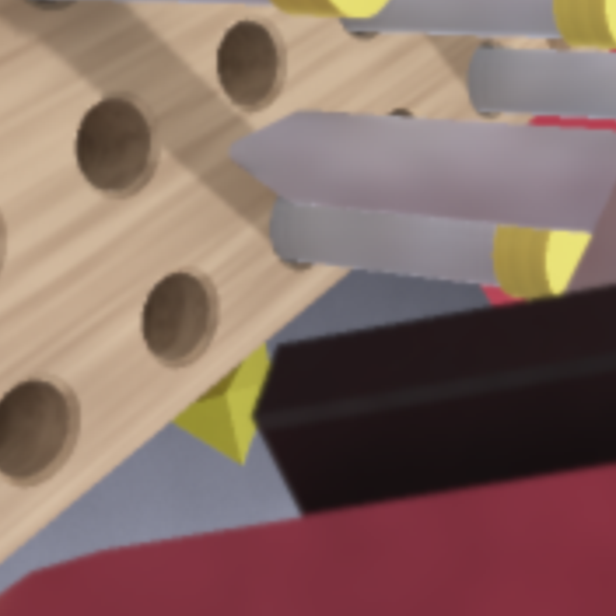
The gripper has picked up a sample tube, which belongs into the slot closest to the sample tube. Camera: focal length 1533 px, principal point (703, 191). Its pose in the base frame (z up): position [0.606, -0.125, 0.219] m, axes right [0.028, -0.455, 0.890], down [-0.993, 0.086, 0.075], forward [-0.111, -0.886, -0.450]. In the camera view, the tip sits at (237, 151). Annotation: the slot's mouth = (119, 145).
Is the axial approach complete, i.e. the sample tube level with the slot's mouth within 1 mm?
no
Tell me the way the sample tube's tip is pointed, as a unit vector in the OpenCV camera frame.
[-0.89, -0.08, 0.45]
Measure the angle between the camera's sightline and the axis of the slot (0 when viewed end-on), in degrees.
42.3
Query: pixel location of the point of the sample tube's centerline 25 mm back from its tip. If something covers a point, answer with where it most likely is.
(395, 165)
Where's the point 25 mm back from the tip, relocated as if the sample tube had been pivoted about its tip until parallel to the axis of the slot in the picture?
(395, 165)
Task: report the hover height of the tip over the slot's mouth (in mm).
20.0
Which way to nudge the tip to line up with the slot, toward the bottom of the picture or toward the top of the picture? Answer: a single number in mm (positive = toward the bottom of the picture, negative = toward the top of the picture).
0.5
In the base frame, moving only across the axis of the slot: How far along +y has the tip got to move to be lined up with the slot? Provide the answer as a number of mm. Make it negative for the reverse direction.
0.8
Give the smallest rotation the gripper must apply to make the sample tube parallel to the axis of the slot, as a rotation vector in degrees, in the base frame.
[0, 0, 0]
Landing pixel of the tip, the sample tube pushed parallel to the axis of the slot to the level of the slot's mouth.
(124, 142)
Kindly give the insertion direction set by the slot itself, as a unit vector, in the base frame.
[0.00, 0.00, -1.00]
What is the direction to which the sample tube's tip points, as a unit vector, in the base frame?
[0.00, 0.00, -1.00]
